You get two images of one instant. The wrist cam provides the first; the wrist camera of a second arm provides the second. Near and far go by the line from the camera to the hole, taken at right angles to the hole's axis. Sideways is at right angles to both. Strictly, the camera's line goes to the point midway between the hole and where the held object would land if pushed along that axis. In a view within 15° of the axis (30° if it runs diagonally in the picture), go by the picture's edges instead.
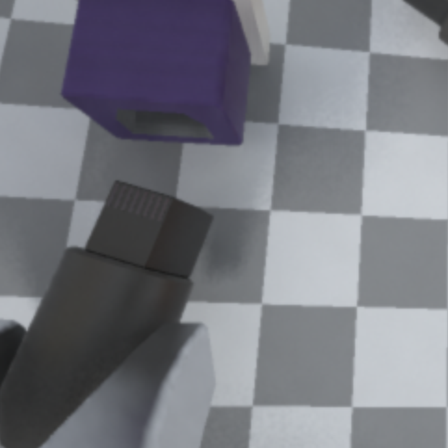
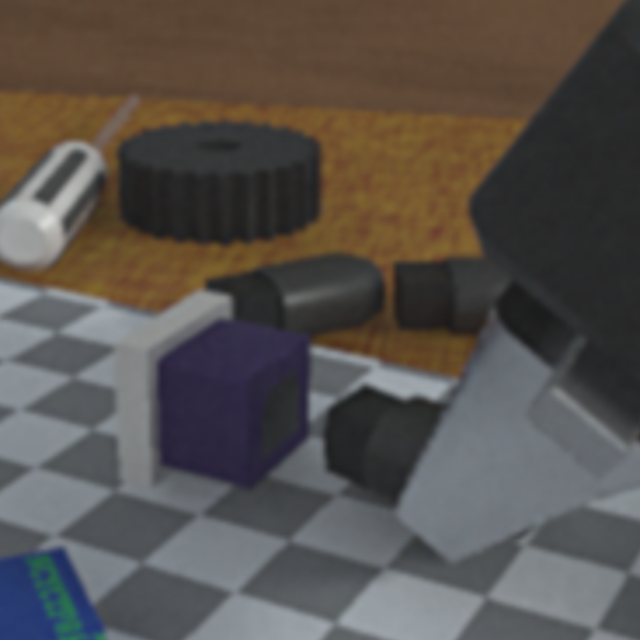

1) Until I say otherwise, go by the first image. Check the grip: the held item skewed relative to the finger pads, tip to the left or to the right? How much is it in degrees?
Right, 15.2°

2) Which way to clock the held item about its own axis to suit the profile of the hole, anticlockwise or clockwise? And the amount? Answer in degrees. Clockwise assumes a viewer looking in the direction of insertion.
Clockwise, 7.6°
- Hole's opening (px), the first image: x=163, y=124
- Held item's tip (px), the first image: x=162, y=197
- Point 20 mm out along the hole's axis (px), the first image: x=146, y=245
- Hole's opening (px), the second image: x=281, y=411
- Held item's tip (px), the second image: x=347, y=423
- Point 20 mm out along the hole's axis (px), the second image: x=385, y=436
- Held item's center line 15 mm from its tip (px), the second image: x=416, y=452
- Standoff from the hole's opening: 12.2 mm
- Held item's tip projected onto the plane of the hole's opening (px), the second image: x=285, y=408
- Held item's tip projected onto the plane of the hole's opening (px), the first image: x=171, y=125
